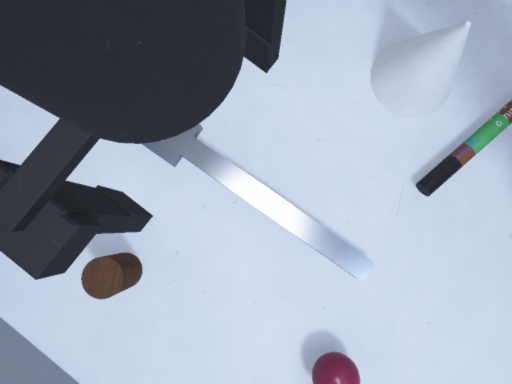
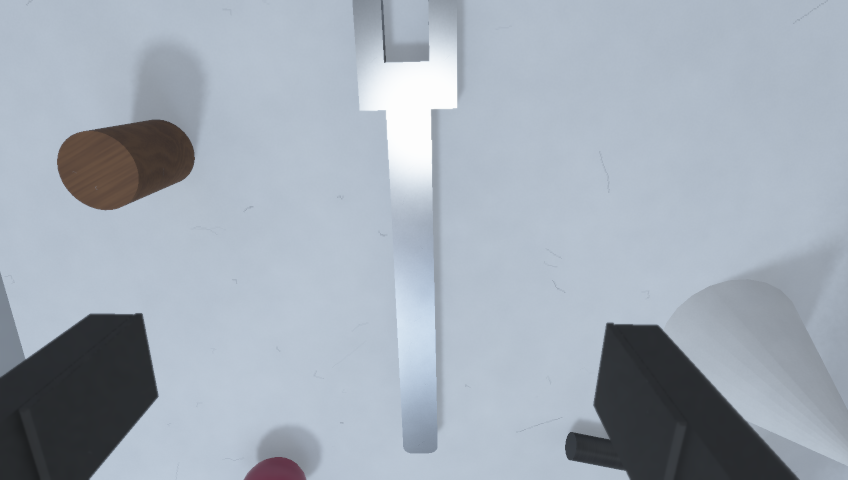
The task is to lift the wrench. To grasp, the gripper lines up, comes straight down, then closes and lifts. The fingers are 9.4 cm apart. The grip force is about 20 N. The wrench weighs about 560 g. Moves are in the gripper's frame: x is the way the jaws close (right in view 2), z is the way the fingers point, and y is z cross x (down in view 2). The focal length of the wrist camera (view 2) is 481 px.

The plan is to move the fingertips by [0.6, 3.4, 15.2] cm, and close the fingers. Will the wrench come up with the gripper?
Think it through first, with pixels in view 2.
Open fingertips: [328, 252] and [505, 256]
Their height above the table: 0.6 cm
Way in: clear.
The fingers overlap it by 0.6 cm from their tips.
Width at the pads: 2.1 cm
Once gripped, the pads press on it head-on.
Weight: about 560 g
Center of mass: [413, 237], 1.0 cm horizontally from the middle of where it's gripped
The pads can hold that.
Answer: Yes

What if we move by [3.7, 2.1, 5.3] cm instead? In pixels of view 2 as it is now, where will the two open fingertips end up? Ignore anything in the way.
[361, 323] and [647, 328]

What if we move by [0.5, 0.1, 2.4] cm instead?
[221, 307] and [584, 314]
